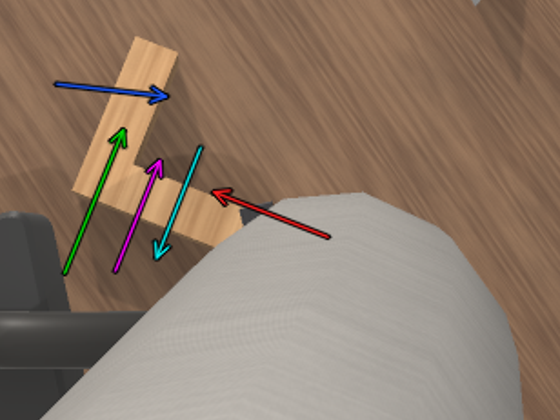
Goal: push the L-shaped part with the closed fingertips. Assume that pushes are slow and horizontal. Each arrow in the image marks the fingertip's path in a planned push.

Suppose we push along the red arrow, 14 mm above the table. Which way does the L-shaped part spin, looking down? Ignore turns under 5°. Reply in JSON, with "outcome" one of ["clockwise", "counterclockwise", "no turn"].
{"outcome": "no turn"}
